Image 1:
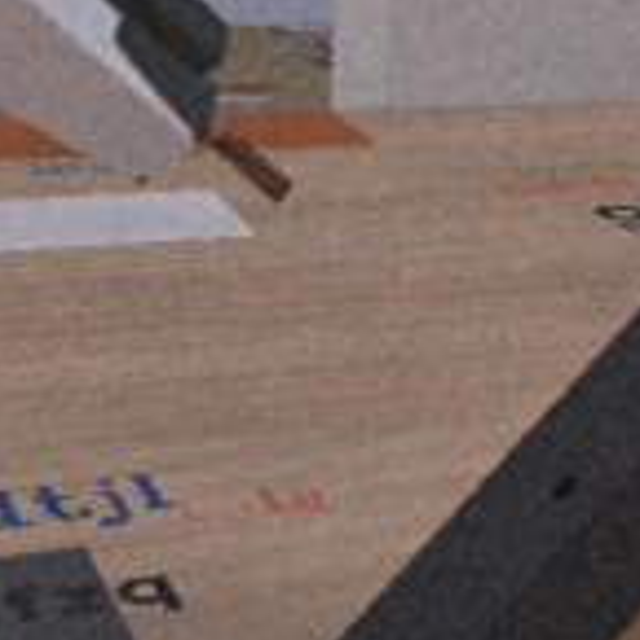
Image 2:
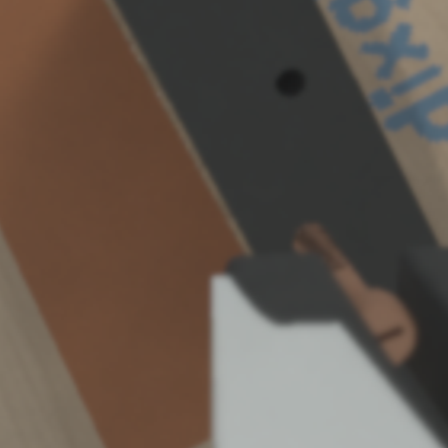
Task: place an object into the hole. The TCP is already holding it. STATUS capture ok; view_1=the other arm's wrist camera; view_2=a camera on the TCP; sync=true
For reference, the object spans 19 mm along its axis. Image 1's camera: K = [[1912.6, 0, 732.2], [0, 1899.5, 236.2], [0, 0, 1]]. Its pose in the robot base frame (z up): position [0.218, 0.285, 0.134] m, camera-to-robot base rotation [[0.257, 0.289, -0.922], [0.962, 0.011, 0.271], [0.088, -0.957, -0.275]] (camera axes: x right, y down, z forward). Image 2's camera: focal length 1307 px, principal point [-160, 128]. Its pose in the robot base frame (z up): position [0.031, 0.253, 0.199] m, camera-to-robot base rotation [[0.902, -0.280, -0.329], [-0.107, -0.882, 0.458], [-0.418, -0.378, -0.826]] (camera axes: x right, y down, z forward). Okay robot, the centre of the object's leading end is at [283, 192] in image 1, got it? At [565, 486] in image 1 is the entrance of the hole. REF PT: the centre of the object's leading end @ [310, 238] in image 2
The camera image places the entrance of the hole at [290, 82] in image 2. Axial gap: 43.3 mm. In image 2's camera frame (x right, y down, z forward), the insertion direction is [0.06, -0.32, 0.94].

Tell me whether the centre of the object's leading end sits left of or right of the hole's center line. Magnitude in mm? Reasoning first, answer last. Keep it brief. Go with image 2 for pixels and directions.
Tip at [310, 238], hole at [290, 82]
Gap along the axis ≈ 43.3 mm
Pushed straight in, it lands at [210, 94]
Its miss has a component of 79.1 px left
Scale that way ≈ 8.45 px/mm
Offset = 79.1 / 8.45 = 9.4 mm
=> left, 9.4 mm
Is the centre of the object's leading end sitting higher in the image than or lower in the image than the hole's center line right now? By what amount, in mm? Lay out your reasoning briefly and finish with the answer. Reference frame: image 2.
Tip at [310, 238], hole at [290, 82]
Gap along the axis ≈ 43.3 mm
Pushed straight in, it lands at [210, 94]
Its miss has a component of 13.1 px down in the image
Scale that way ≈ 7.99 px/mm
Offset = 13.1 / 7.99 = 1.6 mm
=> lower, 1.6 mm
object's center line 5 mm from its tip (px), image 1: [247, 161]
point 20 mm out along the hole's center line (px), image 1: [443, 381]
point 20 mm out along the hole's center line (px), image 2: [340, 137]
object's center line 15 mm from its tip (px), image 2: [363, 316]
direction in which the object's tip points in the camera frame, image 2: [0.06, -0.33, 0.94]
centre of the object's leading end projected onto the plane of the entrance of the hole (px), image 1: [554, 432]
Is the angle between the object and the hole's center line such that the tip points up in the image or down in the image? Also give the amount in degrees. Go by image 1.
0°
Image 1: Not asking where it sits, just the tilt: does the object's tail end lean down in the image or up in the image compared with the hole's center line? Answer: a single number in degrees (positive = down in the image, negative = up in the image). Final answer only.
0
